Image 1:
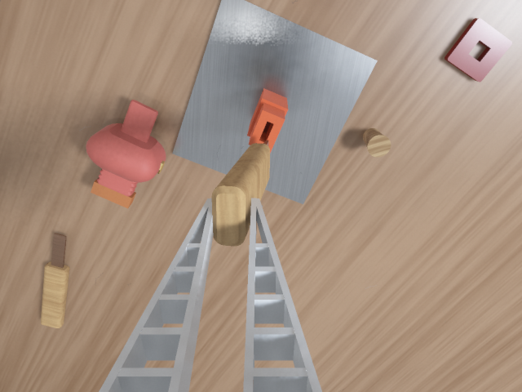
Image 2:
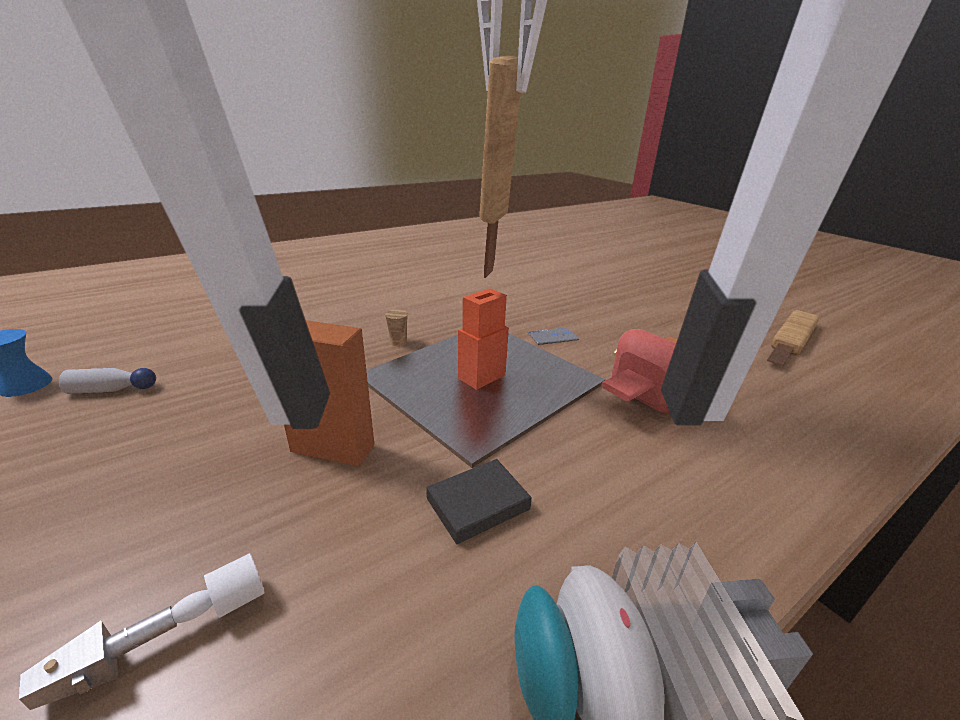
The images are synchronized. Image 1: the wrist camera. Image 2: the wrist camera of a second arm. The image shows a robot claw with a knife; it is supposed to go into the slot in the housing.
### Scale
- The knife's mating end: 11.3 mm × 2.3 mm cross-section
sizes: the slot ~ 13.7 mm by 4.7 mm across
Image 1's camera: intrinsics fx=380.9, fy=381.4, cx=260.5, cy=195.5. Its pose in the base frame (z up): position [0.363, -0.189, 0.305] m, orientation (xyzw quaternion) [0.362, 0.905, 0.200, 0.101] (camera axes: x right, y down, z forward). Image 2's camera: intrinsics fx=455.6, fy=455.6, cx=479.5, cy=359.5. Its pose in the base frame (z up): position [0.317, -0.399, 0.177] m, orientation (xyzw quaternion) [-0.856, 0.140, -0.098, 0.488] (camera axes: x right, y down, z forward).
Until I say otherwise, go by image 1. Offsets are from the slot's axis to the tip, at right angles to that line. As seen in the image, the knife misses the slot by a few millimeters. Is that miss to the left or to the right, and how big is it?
To the right, 1.5 mm
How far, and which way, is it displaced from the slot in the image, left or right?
1.5 mm right
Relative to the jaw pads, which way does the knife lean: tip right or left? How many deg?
8° right
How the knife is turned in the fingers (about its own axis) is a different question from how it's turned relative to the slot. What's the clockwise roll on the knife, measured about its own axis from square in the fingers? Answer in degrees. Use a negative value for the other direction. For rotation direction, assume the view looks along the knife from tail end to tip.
+1
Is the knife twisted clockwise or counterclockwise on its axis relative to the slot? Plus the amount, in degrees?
22° counterclockwise
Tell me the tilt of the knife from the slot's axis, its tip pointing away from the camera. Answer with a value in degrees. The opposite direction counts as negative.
+7
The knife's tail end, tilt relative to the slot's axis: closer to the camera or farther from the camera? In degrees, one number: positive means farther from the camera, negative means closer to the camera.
-7
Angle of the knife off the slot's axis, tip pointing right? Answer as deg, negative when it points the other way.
+6
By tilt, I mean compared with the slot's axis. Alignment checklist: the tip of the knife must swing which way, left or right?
left
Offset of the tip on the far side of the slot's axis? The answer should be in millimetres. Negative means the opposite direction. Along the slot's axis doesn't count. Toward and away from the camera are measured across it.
+6.9
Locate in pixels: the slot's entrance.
(266, 132)
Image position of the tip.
(267, 148)
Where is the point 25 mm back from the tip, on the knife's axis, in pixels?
(262, 157)
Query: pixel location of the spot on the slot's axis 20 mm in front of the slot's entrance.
(265, 141)
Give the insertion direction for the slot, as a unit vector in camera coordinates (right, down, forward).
[0.04, -0.43, 0.90]
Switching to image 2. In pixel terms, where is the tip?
(488, 274)
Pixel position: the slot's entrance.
(484, 296)
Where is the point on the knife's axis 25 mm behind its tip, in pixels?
(491, 237)
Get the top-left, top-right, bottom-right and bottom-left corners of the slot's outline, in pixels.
(474, 297), (490, 292), (495, 294), (479, 299)
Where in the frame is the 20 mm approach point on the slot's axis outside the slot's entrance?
(486, 266)
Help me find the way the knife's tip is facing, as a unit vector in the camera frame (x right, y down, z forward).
[-0.07, 0.78, 0.63]
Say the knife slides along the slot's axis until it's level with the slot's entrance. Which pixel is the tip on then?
(487, 292)
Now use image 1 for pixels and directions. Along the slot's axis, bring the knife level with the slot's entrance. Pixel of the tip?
(268, 142)
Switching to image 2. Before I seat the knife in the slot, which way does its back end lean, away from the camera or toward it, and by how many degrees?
Toward the camera, by 9 degrees.
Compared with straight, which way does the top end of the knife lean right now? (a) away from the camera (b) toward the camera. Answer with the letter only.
b
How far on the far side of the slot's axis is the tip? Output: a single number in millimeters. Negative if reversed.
+6.8
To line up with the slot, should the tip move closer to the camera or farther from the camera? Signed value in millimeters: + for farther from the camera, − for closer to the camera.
-6.8
